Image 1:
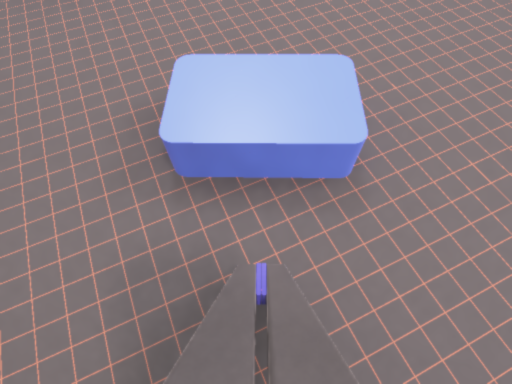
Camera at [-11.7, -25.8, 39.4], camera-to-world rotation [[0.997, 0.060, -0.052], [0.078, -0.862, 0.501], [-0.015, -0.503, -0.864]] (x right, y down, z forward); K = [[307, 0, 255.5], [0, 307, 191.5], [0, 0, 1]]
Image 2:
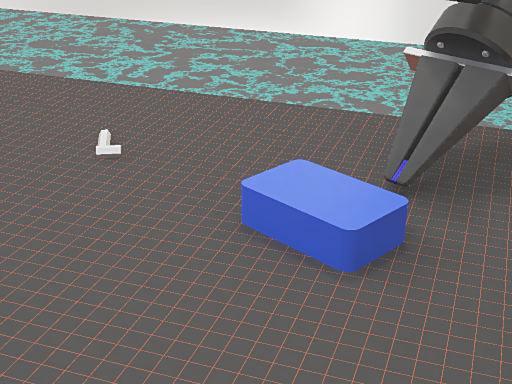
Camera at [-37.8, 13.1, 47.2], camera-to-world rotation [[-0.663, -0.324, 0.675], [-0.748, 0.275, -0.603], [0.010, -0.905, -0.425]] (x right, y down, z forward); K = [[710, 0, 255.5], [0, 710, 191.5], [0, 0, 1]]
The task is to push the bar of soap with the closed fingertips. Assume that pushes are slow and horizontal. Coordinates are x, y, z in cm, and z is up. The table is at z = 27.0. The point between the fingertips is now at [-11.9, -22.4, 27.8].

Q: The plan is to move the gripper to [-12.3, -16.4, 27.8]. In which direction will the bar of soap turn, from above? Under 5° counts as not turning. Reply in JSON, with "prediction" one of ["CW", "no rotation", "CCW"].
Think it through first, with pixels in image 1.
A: The push goes from [261, 268] to [262, 145].
In image 1, it goes mostly up.
The center of mass is at [262, 114]. Projected to the push's height, it's at [262, 121].
The push's line passes through the center of mass.
Pushing up, through the center of mass, slides it with almost no turn.
Answer: {"prediction": "no rotation"}
